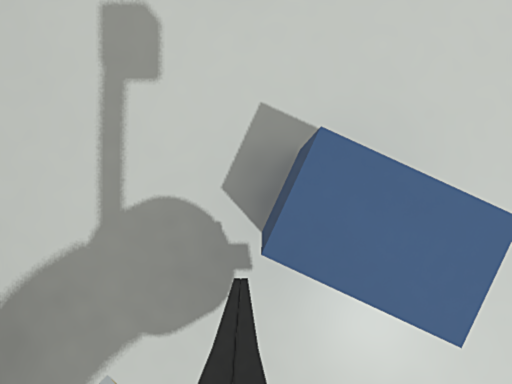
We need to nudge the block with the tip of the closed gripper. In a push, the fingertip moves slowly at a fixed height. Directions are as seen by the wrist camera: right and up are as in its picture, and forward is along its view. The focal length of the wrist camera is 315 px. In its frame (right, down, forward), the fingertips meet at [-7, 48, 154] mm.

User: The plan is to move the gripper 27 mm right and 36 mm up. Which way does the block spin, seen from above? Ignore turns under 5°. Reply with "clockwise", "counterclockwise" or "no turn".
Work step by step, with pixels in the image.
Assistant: The push goes from [241, 289] to [297, 216].
In the image, it goes mostly up.
The center of mass is at [363, 227]. Projected to the push's height, it's at [371, 230].
The push's line passes left of the center of mass.
Pushing up, left of the center of mass, turns it clockwise.
Answer: clockwise

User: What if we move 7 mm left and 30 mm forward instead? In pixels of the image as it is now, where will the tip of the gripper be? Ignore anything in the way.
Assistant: [232, 273]

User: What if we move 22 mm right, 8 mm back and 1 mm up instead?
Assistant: [288, 293]

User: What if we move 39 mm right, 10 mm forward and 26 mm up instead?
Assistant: [317, 233]

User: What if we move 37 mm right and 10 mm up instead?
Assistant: [317, 268]

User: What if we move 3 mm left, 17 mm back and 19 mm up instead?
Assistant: [232, 258]

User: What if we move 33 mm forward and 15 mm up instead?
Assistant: [244, 247]
